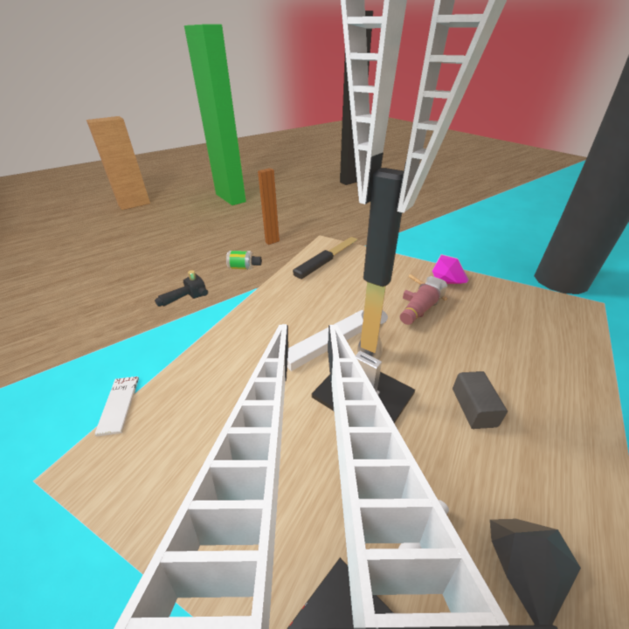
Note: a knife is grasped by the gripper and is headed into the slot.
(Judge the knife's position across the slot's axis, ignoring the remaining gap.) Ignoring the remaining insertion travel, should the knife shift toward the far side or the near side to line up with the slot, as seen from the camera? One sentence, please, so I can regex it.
It should shift toward the far side.
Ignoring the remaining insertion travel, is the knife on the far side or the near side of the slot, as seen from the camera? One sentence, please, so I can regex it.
It is on the near side.
